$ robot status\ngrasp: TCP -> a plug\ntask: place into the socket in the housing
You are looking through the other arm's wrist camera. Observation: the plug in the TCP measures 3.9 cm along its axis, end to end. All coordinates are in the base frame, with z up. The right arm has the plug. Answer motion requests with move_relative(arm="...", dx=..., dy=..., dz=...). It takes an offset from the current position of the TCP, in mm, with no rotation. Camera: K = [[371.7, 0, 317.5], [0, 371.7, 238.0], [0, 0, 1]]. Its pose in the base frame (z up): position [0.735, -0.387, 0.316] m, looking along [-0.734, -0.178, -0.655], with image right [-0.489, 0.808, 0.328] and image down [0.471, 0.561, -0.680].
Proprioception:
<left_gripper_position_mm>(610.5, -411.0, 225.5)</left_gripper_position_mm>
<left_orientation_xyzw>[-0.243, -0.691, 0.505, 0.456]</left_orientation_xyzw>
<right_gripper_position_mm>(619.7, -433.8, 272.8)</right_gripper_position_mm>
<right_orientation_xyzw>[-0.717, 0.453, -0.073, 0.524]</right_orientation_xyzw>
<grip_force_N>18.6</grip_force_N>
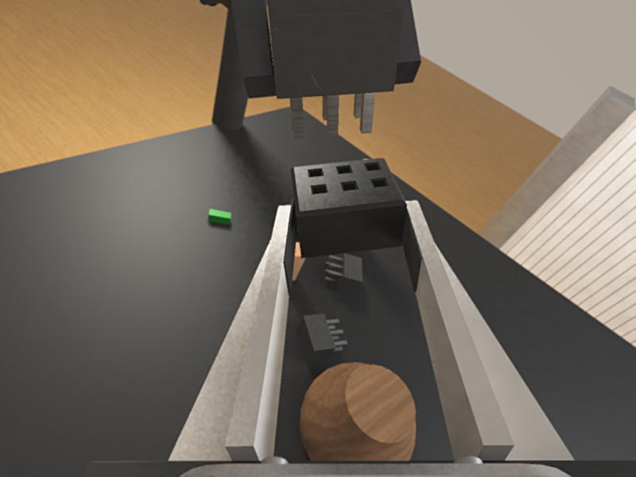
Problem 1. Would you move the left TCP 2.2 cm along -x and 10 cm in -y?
move_relative(arm="left", dx=-22.0, dy=-100.0, dz=0.0)
